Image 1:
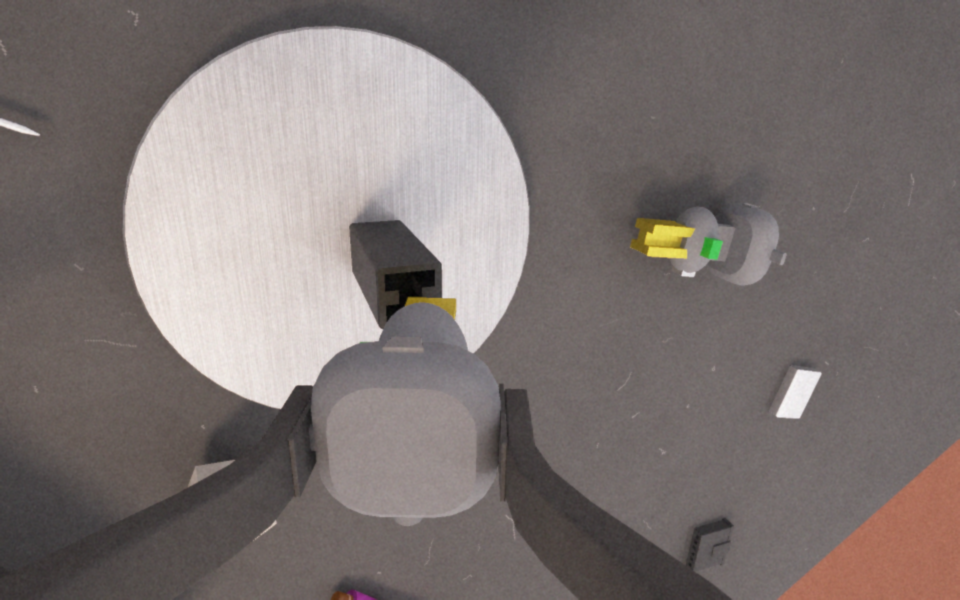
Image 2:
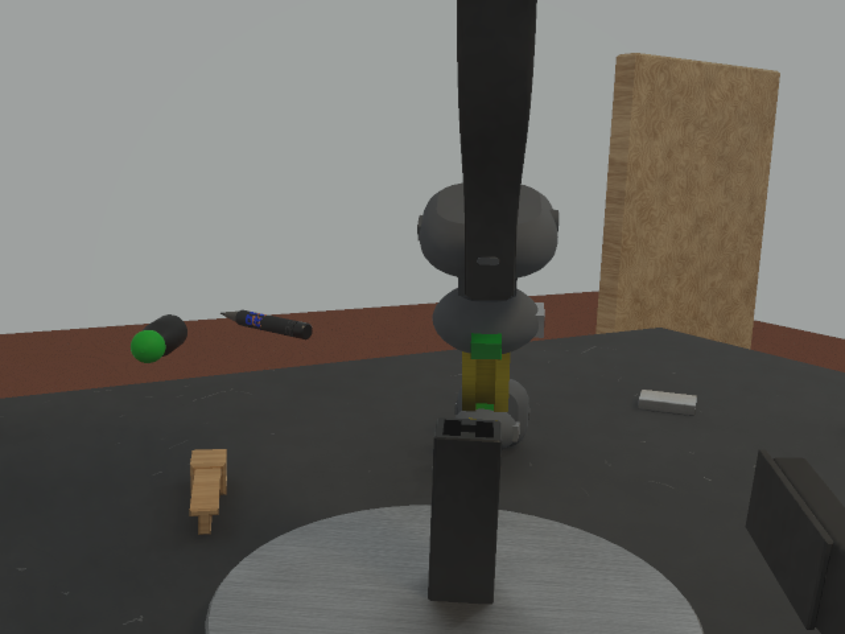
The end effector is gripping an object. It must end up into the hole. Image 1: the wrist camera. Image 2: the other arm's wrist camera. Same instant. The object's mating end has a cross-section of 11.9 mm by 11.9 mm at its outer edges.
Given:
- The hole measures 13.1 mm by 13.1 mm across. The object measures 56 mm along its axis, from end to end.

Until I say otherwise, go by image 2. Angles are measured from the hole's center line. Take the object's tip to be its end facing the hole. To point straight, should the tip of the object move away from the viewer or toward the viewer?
toward
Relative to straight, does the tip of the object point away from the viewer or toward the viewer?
away
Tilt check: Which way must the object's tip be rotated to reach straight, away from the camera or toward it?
The tip must be rotated 21° toward the camera.
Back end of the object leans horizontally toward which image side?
Left
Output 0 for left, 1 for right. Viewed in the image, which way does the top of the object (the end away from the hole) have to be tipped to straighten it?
1
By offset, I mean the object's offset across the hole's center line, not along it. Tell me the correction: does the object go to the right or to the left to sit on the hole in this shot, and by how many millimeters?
To the left, 4 millimeters
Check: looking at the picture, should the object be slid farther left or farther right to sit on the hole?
Farther left
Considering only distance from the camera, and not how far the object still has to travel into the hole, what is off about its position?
It is too far from the camera
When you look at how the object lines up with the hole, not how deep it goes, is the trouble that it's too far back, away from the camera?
Yes
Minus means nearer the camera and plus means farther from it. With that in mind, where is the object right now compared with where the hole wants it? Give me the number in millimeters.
+4 mm
